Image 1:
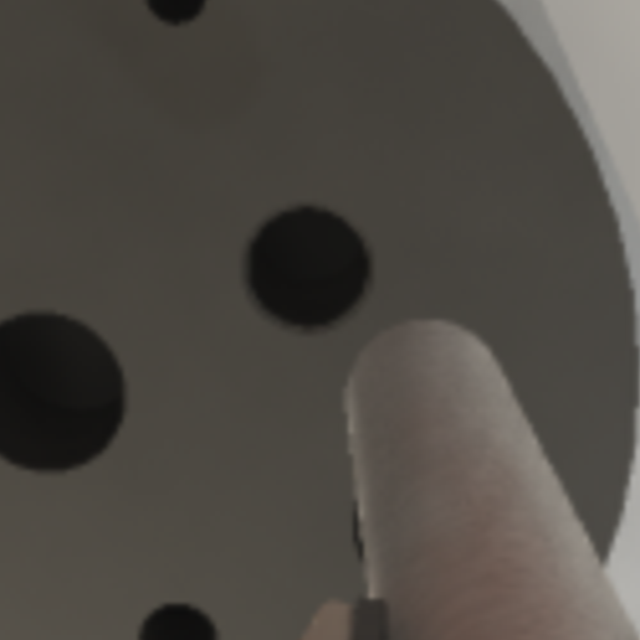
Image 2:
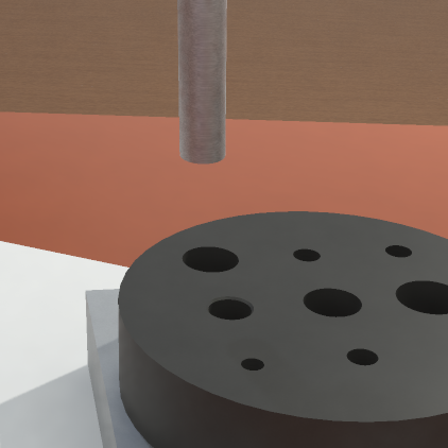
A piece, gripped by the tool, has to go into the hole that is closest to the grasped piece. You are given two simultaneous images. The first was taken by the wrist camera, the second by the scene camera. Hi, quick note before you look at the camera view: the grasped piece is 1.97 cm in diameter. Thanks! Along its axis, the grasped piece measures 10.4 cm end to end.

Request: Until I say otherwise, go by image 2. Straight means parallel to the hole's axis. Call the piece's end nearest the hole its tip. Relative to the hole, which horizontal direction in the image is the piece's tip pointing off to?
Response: Right
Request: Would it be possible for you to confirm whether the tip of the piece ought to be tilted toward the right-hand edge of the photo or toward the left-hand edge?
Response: It ought to be tilted toward the left-hand edge.
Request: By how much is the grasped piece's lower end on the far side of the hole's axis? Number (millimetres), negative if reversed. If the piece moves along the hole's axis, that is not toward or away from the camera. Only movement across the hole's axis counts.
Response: 4.5
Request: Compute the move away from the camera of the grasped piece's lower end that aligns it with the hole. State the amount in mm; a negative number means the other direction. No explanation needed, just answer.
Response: -4.5
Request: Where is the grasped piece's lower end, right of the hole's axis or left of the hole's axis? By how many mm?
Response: 14.9 mm left
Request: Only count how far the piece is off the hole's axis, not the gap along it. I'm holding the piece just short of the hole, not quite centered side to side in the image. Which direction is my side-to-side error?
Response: Leftward.
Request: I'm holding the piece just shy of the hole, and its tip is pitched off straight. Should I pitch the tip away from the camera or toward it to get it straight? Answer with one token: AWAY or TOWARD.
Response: TOWARD
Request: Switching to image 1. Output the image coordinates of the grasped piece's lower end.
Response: (425, 398)
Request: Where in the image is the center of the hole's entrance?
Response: (307, 268)
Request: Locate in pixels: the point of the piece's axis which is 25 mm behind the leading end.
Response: (442, 454)
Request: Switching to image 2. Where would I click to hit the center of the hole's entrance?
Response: (230, 307)
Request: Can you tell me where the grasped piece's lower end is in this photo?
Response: (202, 154)
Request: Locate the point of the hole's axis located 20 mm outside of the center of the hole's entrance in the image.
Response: (231, 269)
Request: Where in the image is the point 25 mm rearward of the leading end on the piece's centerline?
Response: (202, 98)
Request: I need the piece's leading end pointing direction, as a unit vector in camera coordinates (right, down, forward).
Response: [-0.06, 0.81, 0.59]
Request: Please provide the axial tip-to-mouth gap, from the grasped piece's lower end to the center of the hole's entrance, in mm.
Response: 72.5
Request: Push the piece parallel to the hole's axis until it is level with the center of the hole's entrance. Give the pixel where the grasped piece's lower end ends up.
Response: (198, 301)
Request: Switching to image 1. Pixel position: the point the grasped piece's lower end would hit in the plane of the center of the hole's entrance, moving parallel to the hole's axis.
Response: (401, 273)
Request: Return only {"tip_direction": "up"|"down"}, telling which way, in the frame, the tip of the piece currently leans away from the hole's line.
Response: {"tip_direction": "down"}
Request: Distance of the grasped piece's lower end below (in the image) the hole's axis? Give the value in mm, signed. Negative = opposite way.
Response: 1.0
